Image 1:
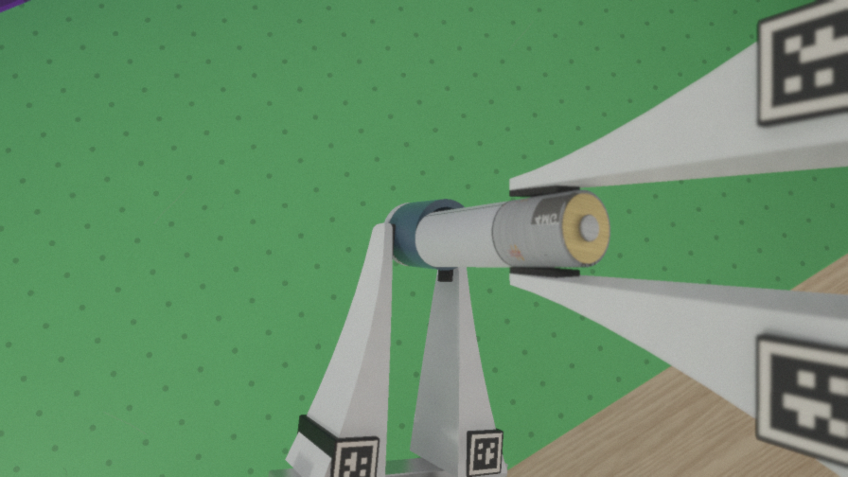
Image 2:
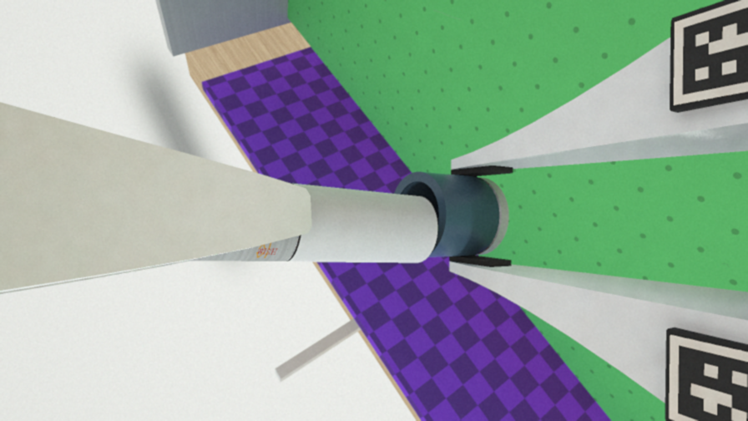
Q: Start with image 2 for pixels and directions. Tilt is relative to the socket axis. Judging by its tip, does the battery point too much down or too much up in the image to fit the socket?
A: down

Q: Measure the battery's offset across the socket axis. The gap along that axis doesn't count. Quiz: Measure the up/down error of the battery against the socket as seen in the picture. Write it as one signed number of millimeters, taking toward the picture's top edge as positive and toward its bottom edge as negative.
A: -4.7 mm

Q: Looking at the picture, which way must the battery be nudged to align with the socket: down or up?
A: Up

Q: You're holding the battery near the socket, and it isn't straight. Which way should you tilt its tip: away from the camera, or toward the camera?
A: away

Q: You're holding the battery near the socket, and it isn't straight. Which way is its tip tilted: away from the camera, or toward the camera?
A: toward

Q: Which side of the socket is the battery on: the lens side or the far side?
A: the lens side

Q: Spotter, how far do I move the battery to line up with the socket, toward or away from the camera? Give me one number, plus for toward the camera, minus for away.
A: -2.5 mm

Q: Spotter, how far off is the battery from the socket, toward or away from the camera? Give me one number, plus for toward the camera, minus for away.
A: +2.5 mm
